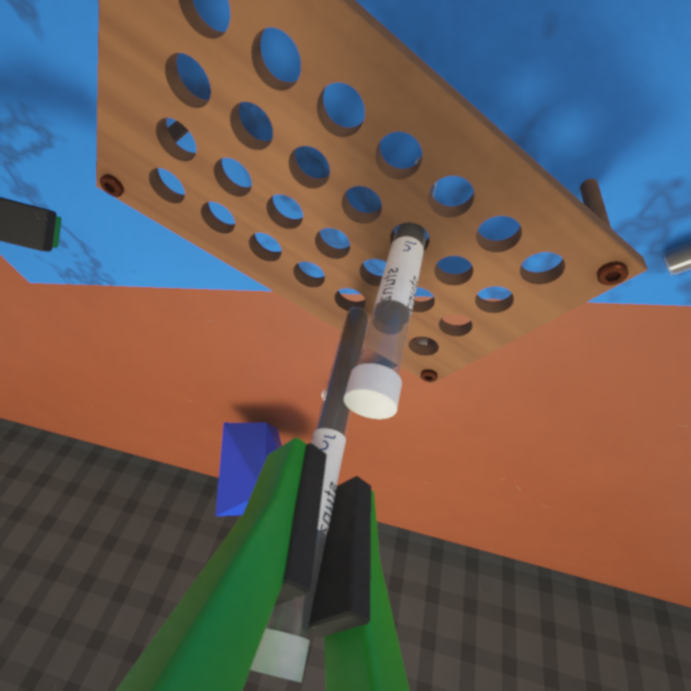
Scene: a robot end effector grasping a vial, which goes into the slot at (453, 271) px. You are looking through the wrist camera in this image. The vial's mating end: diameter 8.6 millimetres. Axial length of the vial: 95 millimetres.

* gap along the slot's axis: 1.6 mm
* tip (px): (358,315)

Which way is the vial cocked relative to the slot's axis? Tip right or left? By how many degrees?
left, 3°

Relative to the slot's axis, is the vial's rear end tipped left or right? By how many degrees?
right, 3°

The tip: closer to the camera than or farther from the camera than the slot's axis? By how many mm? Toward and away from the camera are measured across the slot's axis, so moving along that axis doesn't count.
farther, 25.0 mm

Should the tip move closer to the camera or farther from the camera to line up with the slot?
closer
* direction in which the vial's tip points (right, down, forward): [0.18, -0.73, 0.66]
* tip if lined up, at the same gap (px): (453,274)
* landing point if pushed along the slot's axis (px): (359,311)
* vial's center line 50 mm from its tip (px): (327,447)
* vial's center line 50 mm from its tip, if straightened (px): (315,450)

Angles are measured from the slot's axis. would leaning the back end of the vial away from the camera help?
yes

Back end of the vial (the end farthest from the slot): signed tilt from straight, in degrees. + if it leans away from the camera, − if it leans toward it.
-4°
